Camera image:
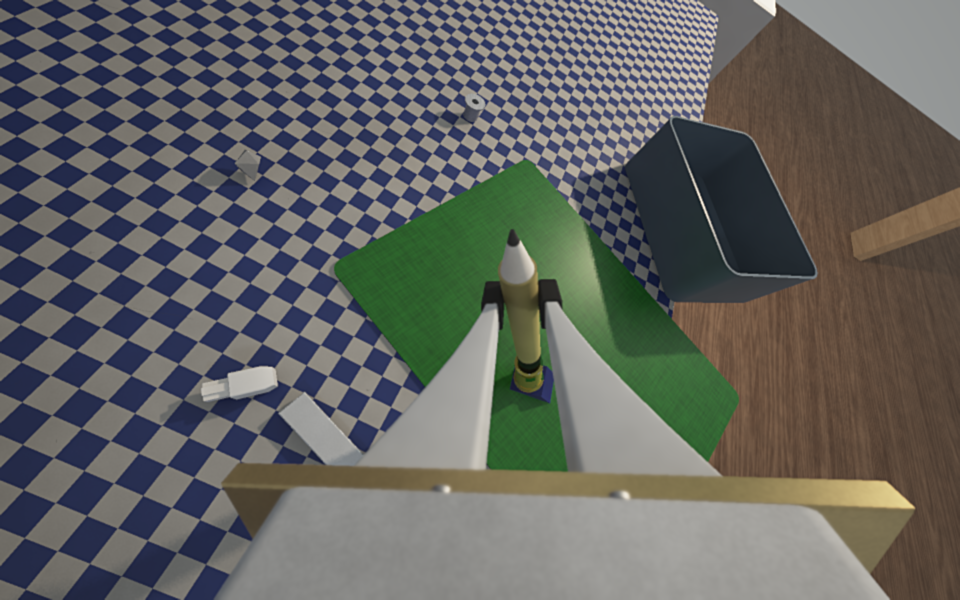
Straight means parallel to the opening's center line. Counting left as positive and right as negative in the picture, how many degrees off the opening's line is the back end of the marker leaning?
3°
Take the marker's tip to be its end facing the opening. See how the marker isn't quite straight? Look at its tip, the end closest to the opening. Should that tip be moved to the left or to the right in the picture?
Left
